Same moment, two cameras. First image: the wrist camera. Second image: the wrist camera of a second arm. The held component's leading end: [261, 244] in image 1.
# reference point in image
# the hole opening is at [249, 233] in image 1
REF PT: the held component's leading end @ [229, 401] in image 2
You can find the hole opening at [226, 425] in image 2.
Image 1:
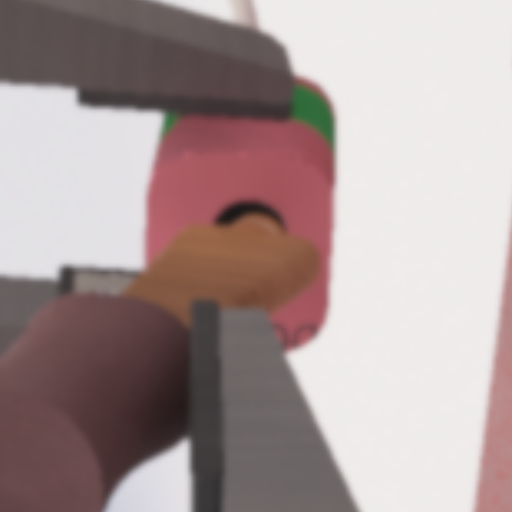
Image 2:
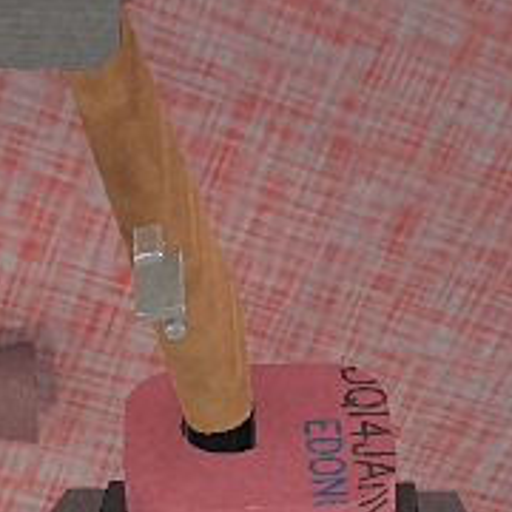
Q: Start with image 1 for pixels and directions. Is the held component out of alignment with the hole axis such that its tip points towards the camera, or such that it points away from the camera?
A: Away
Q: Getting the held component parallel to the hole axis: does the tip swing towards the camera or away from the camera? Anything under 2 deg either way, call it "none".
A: Towards
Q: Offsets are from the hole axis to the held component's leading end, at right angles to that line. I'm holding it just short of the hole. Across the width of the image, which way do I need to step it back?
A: To the left.
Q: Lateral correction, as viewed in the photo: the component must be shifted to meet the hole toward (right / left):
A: Left
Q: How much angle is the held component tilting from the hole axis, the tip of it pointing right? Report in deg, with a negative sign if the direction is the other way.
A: 14
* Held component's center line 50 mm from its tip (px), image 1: [86, 398]
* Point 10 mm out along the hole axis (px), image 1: [244, 279]
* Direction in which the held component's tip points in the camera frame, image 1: [0.33, -0.33, 0.89]
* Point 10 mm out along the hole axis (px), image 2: [221, 325]
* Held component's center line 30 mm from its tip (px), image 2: [127, 127]
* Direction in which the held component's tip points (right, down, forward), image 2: [0.17, 0.52, 0.84]
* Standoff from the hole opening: 1.5 mm
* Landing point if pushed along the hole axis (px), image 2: [230, 415]
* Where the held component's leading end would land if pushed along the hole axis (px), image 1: [261, 237]
